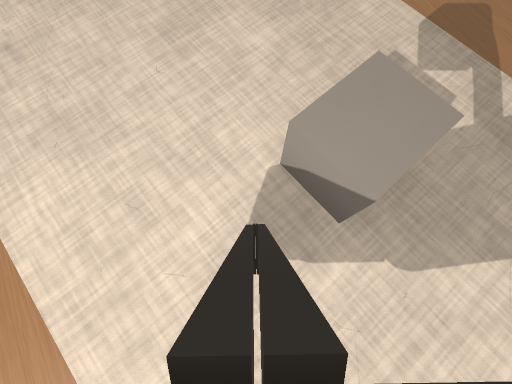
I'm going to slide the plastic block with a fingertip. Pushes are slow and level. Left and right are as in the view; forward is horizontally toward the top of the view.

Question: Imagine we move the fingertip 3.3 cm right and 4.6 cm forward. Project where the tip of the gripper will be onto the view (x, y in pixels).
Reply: [304, 169]

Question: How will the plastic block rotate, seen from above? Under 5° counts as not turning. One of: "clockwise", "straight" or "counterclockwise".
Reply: clockwise
